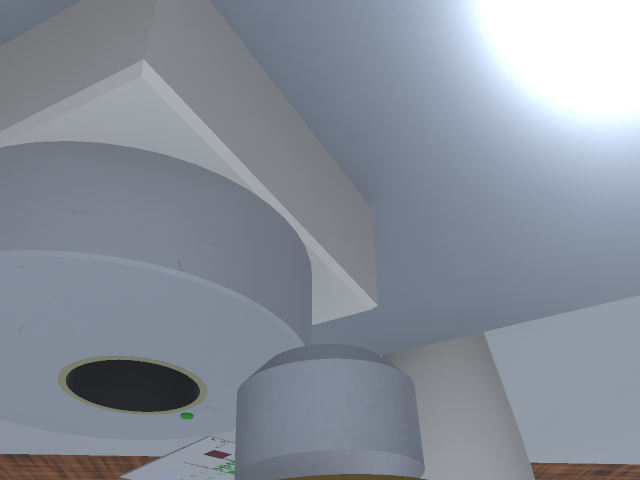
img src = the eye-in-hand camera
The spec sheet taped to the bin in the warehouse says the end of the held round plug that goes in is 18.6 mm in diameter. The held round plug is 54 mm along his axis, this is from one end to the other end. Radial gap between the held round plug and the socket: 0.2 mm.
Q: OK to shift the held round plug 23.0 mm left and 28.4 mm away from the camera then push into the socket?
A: No. Tilt the held round plug's back end 2 degrees left, pivoting on its leading end. Then make that move, and guide it straight in.
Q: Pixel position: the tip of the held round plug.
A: (324, 369)
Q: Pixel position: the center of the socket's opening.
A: (134, 387)
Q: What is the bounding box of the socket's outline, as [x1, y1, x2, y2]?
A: [66, 359, 199, 411]
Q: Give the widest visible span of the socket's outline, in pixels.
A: 135 px
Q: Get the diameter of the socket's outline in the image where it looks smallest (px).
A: 51 px
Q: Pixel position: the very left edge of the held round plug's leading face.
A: (264, 367)
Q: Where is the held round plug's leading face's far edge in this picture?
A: (314, 391)
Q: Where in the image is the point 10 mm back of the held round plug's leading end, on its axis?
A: (329, 464)
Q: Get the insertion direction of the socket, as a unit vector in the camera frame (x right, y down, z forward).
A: [0.00, -0.81, 0.58]
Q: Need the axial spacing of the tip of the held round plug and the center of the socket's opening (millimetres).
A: 8.2 mm
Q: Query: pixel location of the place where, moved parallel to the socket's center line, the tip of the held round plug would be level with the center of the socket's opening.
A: (324, 302)
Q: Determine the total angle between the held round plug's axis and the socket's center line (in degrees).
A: 3 degrees
